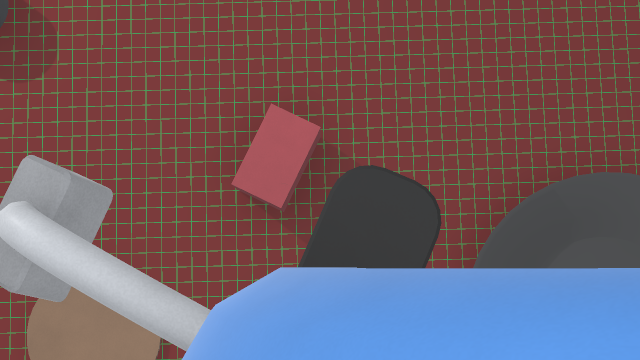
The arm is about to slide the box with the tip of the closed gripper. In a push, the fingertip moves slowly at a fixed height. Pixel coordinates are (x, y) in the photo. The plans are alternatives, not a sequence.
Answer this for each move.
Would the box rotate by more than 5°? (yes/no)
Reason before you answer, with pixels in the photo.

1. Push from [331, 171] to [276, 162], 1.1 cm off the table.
Center of mass: [277, 159]
Looking along the push, its line passes 0.1 cm left of the center of mass.
That leaves almost no lever to turn it.
Answer: no

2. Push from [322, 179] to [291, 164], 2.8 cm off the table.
Center of mass: [277, 159]
The line of the push goes through the center of mass.
That leaves almost no lever to turn it.
Answer: no

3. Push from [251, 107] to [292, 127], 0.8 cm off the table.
Center of mass: [277, 159]
Looking along the push, its line passes 2.7 cm left of the center of mass.
Pushing on the left turns it clockwise.
Answer: yes

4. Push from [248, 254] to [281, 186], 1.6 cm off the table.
Center of mass: [277, 159]
Looking along the push, its line passes 1.1 cm right of the center of mass.
Pushing on the right turns it counterclockwise.
Answer: yes

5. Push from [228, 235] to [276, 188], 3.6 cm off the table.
Center of mass: [277, 159]
Looking along the push, its line passes 1.6 cm right of the center of mass.
Pushing on the right turns it counterclockwise.
Answer: yes
